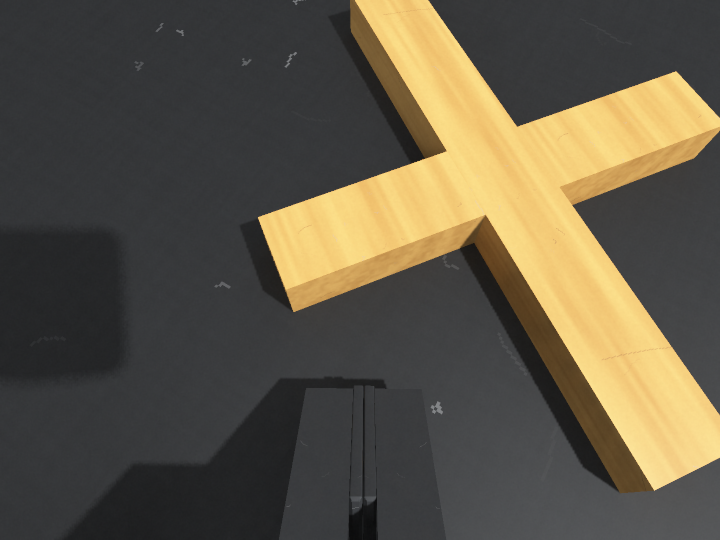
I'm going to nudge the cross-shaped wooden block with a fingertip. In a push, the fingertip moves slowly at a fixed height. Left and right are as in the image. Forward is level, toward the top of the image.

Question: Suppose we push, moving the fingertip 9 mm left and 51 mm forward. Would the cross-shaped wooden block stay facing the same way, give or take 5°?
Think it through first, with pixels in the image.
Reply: The push goes from [363, 412] to [325, 204].
In the image, it goes mostly up.
The center of mass is at [495, 185].
The push's line passes left of the center of mass.
Pushing up, left of the center of mass, turns it clockwise.
Answer: No.

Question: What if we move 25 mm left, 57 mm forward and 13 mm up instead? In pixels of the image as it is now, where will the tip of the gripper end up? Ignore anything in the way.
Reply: [256, 152]
